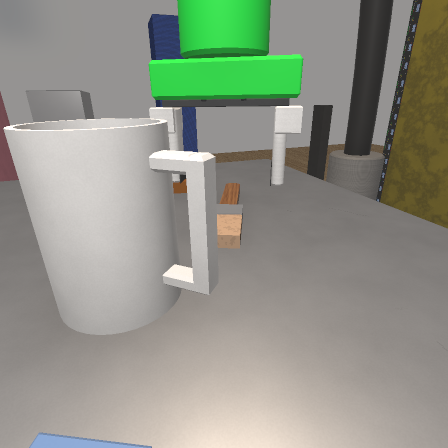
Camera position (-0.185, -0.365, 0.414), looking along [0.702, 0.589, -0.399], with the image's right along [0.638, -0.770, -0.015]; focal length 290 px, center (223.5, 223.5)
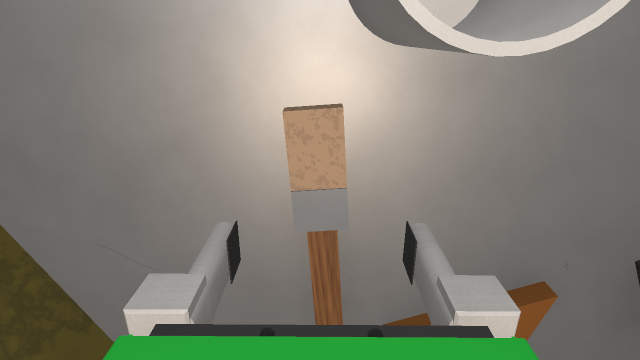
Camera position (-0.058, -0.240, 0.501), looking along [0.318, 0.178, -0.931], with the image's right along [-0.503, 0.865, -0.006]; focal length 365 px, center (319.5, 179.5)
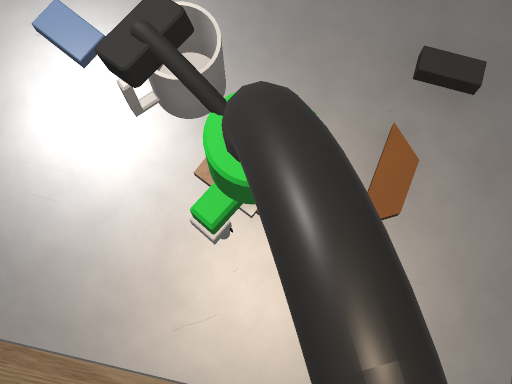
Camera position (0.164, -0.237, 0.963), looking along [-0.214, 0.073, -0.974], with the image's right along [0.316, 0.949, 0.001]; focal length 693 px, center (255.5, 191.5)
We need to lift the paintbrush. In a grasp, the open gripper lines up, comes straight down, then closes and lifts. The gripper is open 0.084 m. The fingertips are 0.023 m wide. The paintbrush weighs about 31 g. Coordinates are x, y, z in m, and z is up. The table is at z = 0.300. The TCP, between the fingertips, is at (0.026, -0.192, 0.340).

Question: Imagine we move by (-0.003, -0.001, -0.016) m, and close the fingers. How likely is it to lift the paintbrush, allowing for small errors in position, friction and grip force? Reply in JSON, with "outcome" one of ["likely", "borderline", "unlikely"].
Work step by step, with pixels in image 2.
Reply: Open fingertips: (245, 221) and (399, 222)
Their height above the table: 0.024 m
Way in: clear.
Between the pads: nothing. They close 0.011 m short of it.
Answer: {"outcome": "unlikely"}

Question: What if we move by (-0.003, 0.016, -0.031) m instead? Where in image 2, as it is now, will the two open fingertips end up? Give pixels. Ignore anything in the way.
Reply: (276, 220) and (417, 221)

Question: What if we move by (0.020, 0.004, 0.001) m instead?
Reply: (229, 273) and (389, 273)
